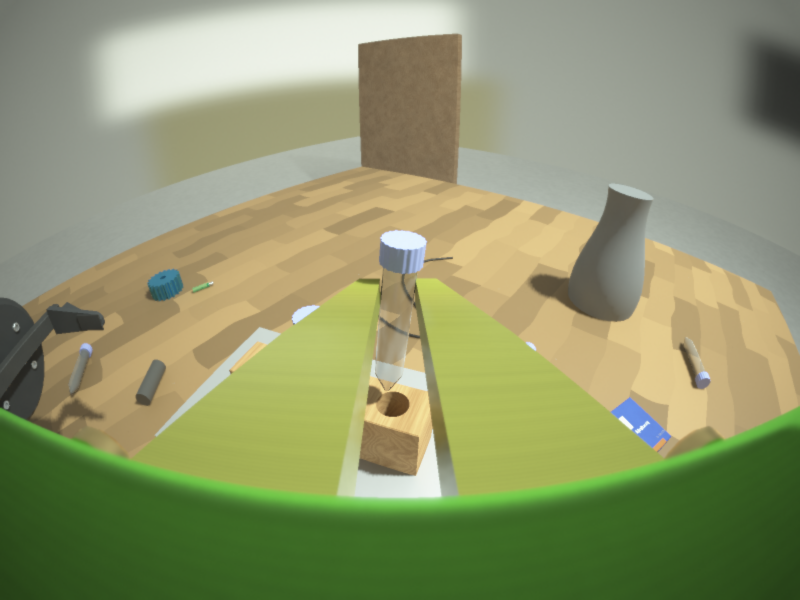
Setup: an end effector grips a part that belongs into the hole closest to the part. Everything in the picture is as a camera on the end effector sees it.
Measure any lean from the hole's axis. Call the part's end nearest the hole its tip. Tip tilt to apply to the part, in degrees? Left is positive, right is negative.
-6°
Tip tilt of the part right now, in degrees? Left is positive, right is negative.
+6°
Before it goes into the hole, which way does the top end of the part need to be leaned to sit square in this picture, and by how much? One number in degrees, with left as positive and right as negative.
6°
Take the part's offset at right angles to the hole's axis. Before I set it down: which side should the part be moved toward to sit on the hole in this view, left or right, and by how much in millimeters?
Right, 2.3 millimeters
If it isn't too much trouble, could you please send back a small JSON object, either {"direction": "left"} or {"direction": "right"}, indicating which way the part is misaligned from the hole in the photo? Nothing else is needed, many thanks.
{"direction": "left"}
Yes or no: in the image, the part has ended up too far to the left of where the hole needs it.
Yes
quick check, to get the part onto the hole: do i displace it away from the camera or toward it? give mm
toward the camera, 4.6 mm
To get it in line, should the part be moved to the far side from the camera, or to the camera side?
To the camera side, 4.6 mm.
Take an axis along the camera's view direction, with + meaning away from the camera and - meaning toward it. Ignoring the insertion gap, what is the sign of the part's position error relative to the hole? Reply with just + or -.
+
